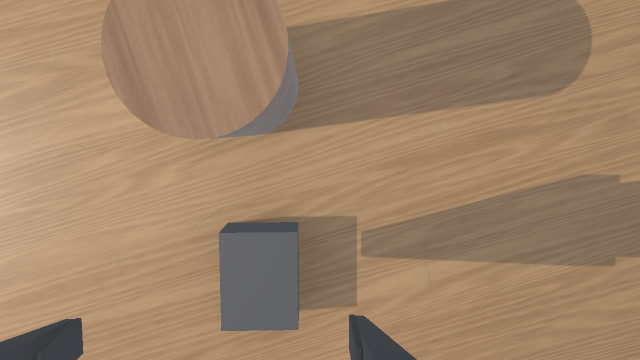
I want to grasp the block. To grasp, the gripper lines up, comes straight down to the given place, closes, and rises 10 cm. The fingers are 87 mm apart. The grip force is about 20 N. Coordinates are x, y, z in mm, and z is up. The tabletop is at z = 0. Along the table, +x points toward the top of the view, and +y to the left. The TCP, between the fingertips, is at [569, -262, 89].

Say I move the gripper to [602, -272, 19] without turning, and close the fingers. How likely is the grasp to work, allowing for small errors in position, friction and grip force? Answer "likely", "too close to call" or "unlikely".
unlikely

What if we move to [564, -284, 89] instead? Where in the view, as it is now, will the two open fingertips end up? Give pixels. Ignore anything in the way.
[149, 349] and [413, 346]

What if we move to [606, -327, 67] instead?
[283, 212] and [518, 210]

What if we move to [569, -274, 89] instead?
[117, 335] and [383, 331]

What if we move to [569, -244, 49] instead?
[81, 296] and [296, 293]

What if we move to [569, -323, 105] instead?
[265, 355] and [555, 351]

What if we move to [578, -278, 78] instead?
[141, 298] and [390, 295]

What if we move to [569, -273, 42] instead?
[159, 289] and [365, 287]
